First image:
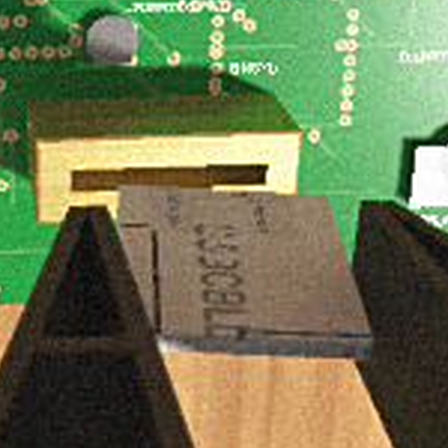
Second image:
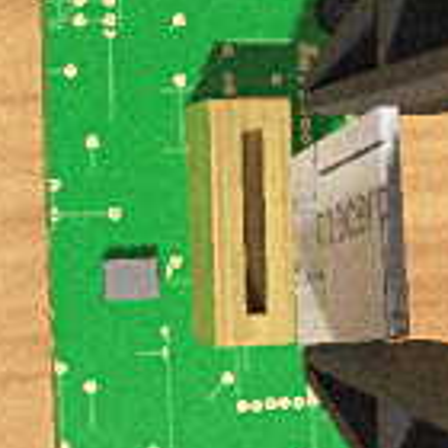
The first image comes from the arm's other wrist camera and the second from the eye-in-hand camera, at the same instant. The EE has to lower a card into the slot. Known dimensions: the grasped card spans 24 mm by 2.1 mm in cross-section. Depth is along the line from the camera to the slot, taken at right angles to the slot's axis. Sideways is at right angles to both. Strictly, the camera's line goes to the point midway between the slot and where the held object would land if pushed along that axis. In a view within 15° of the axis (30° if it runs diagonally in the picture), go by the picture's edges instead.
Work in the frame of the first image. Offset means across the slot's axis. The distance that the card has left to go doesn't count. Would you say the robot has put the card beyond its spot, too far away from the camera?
No
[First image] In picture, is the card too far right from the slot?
Yes
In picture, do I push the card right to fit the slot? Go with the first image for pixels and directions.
No
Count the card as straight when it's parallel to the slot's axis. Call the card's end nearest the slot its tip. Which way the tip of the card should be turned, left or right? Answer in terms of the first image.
It should be turned to the left.
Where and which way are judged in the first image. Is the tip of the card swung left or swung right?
It's swung right.
